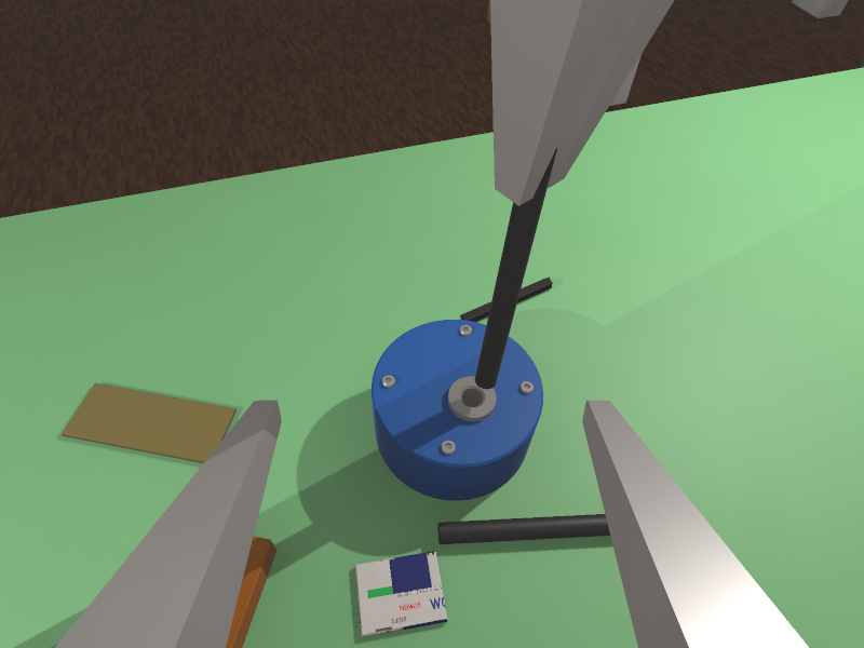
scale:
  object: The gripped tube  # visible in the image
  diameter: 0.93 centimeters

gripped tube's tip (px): (485, 380)
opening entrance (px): (472, 396)
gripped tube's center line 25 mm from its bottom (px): (495, 340)
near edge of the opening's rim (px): (470, 405)
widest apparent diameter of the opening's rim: 22 px
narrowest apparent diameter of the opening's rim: 19 px
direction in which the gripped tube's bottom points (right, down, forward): [-0.08, 0.70, 0.71]
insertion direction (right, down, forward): [-0.03, 0.62, 0.79]
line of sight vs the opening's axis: 31°
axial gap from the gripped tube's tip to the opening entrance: 11.9 mm
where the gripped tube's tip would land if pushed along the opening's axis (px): (482, 395)
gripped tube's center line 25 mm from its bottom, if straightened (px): (492, 346)

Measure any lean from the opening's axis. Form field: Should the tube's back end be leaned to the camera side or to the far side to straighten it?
The back end should be leaned 7° to the camera side.

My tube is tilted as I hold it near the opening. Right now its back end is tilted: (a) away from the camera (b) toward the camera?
a

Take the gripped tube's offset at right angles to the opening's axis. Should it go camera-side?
Yes.

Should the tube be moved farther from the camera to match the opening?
No

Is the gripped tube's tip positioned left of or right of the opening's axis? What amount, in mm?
4.4 mm right

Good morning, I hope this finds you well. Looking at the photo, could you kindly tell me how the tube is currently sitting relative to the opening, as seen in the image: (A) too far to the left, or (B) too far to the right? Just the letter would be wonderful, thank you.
B
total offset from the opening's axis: 4.7 mm
